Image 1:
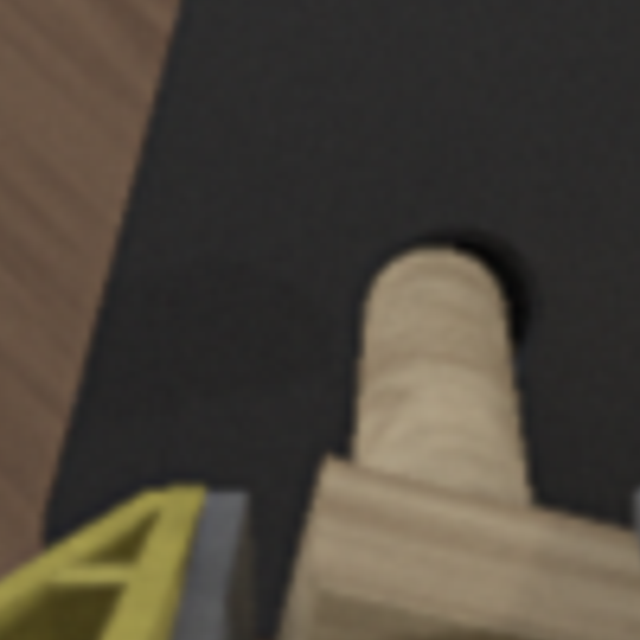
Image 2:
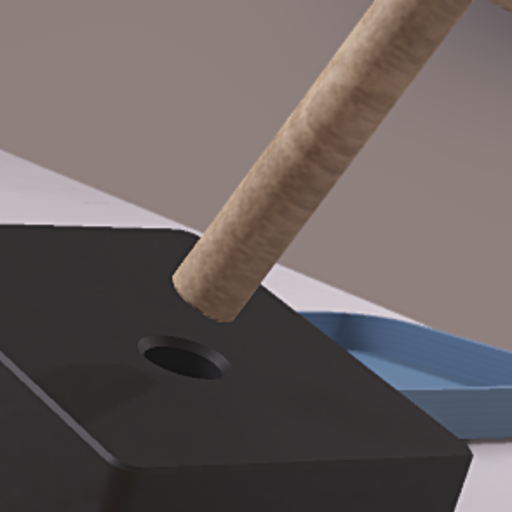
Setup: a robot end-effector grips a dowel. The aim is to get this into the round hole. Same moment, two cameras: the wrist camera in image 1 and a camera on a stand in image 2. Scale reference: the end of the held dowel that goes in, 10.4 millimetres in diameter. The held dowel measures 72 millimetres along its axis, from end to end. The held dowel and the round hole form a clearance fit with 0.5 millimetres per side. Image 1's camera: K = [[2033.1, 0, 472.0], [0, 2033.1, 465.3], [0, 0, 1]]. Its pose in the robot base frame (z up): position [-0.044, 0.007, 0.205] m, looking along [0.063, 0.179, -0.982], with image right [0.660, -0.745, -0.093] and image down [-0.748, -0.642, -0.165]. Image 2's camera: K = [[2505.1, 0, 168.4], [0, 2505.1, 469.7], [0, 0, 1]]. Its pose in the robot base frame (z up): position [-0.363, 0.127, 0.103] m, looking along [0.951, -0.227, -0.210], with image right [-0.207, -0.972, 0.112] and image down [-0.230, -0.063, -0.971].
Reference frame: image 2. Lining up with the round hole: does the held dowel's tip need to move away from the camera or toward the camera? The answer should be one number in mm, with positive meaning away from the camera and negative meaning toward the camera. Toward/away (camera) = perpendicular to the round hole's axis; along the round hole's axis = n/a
0
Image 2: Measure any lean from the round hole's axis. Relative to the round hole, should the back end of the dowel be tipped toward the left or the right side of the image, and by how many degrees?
Toward the left side, 19 degrees
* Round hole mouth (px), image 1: [459, 311]
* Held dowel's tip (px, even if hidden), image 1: [435, 315]
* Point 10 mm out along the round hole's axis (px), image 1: [436, 312]
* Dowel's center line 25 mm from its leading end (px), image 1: [437, 423]
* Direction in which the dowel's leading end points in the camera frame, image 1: [-0.02, -0.35, 0.94]
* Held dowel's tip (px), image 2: [201, 300]
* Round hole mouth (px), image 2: [184, 357]
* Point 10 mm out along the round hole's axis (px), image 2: [203, 292]
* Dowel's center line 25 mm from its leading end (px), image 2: [305, 159]
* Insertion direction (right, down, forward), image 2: [-0.26, 0.88, 0.41]
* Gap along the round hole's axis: 9 mm
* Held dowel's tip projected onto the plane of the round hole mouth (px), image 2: [184, 357]
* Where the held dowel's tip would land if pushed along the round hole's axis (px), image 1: [456, 313]
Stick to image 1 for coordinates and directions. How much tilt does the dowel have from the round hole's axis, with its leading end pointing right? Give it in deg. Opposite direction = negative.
-11
